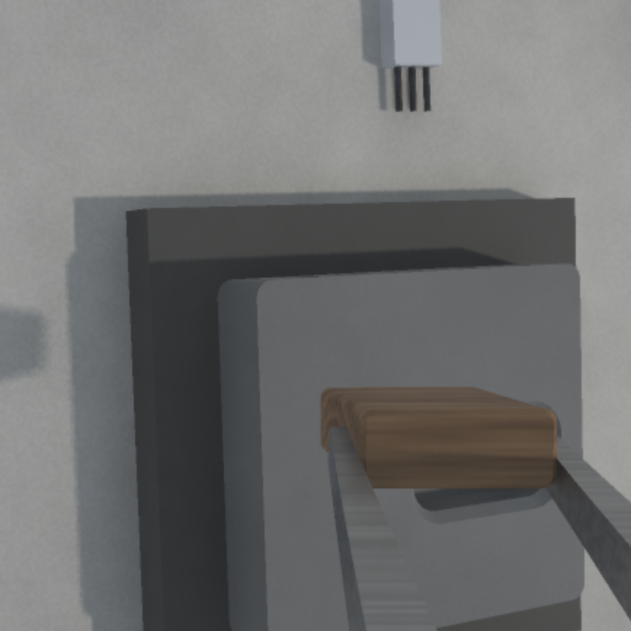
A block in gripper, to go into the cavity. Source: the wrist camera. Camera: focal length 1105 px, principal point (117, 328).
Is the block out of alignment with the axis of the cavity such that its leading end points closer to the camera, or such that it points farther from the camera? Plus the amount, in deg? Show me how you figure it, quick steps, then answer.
Leading end at (400, 419)
30 mm back along its center line: (453, 446)
If it were straight, that would be at (539, 446)
The difference has a component of 70.3 px closer to the camera
At about 5.93 px/mm, that's 70.3 / 5.93 = 11.9 mm
Its rear end leans asin(11.9 / 30) = 23° that way, so its leading end points farther from the camera
So: 23° farther
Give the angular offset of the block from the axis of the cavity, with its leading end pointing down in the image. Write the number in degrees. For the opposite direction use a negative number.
-5
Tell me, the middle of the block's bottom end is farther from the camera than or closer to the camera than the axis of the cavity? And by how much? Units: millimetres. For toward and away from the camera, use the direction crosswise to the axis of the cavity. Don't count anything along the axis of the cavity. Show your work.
Leading end at (400, 419), cavity at (488, 461)
Gap along the axis ≈ 21.5 mm
Pushed straight in, it lands at (324, 404)
Its miss has a component of 172.1 px closer to the camera
Scale that way ≈ 4.46 px/mm
Offset = 172.1 / 4.46 = 38.6 mm
So: 38.6 mm closer
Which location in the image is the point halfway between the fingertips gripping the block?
(434, 439)
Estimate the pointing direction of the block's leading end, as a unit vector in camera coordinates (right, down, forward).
[0.02, -0.04, 1.00]
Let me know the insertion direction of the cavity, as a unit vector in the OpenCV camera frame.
[-0.38, -0.05, 0.92]
